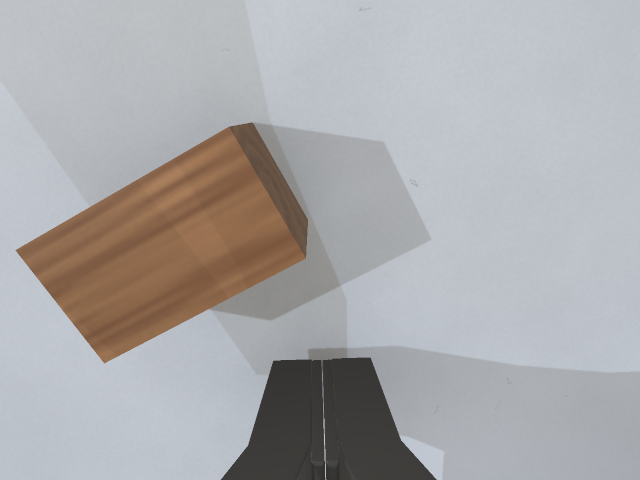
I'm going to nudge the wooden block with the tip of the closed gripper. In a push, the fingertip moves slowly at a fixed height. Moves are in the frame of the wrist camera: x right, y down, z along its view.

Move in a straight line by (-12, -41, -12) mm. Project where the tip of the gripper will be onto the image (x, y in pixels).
(264, 222)

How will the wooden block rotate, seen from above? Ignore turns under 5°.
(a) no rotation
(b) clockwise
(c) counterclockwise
c

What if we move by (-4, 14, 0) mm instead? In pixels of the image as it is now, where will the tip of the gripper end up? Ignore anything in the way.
(307, 453)
